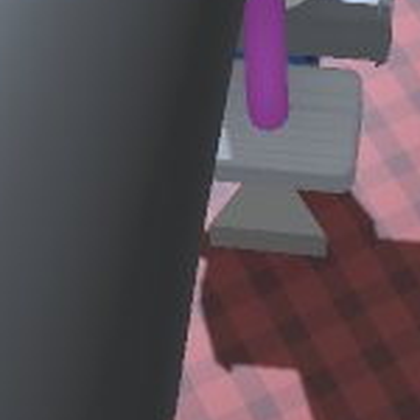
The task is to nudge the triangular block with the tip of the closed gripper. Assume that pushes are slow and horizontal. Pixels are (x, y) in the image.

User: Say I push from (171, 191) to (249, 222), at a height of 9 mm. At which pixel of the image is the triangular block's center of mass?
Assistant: (268, 213)

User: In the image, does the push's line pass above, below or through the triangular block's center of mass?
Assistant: Below it

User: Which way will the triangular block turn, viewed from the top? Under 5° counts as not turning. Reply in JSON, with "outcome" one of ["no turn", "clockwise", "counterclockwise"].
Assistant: {"outcome": "counterclockwise"}
